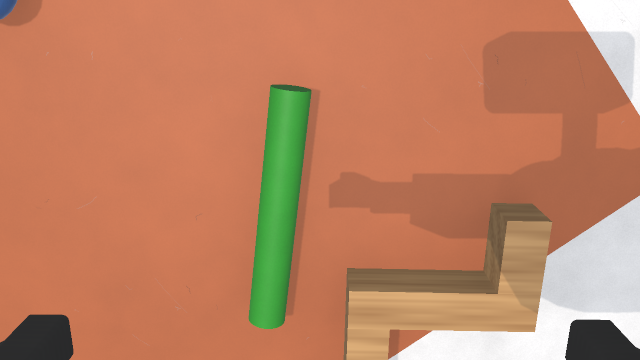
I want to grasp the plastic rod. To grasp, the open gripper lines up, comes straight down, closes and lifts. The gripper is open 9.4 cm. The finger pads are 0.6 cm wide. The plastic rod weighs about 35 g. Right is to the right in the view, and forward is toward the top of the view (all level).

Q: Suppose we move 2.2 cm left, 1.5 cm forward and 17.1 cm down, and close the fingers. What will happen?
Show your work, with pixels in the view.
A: Open fingertips: [179, 106] and [373, 108]
Their height above the table: 0.9 cm
Way in: clear.
The fingers overlap it by 1.1 cm from their tips.
Width at the pads: 2.0 cm
Once gripped, the pads press on it head-on.
Weight: about 35 g
Center of mass: [278, 211], 5.4 cm horizontally from the middle of where it's gripped
The pads can hold that.
Answer: It's held firmly, and lifts cleanly.
